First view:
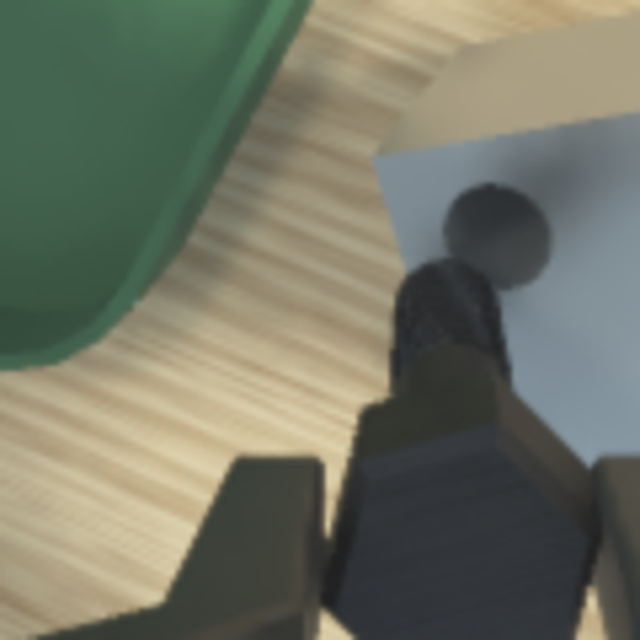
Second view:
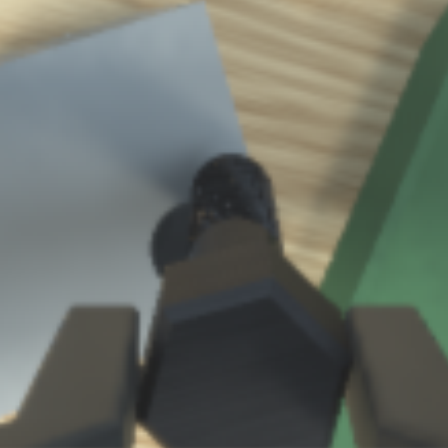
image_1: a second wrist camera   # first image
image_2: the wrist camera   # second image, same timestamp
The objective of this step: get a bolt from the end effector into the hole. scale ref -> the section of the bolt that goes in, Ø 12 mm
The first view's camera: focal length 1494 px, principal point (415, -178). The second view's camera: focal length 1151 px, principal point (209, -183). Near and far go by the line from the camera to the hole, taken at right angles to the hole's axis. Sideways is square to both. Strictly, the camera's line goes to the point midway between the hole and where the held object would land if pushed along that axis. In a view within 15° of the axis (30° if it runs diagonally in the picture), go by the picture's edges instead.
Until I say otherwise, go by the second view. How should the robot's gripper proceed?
Tilt the bolt's tail end 18° toward the top of the picture and 12° away from the viewer, pivoting on its tip. Move the bolt 9 mm toward the bottom of the picture and 1 mm toward the viewer. Then slide it straight in.
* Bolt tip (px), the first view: (446, 310)
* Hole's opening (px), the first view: (497, 236)
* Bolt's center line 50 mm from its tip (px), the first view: (459, 523)
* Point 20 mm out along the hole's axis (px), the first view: (446, 330)
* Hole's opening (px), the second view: (192, 247)
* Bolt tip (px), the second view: (231, 192)
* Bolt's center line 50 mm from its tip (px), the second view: (241, 356)
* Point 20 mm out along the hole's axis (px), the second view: (237, 270)
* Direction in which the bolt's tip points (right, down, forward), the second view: [0.00, 0.00, 1.00]
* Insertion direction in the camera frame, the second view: [-0.30, 0.20, 0.93]
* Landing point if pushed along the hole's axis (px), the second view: (223, 190)
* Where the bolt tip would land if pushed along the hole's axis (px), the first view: (455, 293)
